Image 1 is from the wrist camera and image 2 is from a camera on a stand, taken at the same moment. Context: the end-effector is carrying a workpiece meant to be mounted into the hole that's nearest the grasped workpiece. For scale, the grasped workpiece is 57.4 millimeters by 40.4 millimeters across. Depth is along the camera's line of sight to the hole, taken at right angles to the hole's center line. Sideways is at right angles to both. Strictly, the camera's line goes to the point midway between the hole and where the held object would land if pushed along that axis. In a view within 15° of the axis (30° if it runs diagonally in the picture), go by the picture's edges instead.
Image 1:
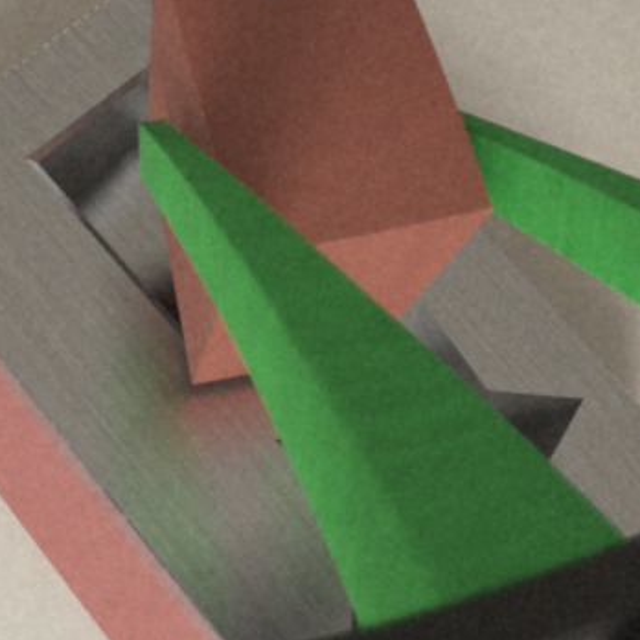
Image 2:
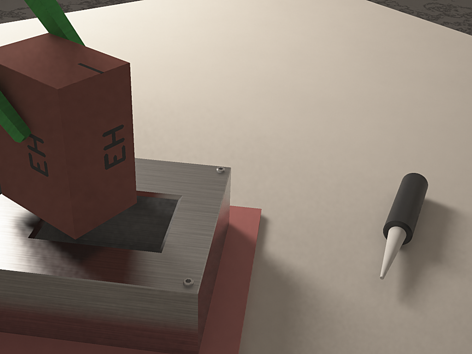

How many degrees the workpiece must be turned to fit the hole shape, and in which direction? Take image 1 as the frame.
30° counterclockwise

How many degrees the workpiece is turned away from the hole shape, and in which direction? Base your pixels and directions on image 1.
30° clockwise

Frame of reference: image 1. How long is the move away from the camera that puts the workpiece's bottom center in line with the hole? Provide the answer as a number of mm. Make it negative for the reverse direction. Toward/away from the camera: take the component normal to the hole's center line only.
+11.0

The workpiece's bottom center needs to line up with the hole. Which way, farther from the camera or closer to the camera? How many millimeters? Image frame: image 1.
11.0 mm farther

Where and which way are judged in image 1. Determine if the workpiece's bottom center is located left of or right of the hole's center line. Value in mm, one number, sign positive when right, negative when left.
+17.7

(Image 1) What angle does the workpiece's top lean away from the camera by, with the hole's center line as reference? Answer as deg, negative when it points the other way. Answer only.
0
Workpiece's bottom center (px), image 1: (256, 244)
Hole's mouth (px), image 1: (193, 193)
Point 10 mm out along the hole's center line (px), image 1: (196, 176)
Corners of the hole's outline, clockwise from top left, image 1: (36, 159), (175, 52), (350, 228), (207, 354)
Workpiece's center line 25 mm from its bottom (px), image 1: (272, 200)
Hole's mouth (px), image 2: (109, 215)
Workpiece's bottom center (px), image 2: (69, 199)
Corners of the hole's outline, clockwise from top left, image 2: (67, 185), (178, 196), (158, 250), (33, 236)
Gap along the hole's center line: 7.8 mm
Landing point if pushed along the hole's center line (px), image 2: (71, 211)
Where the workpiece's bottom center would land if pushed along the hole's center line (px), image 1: (251, 256)
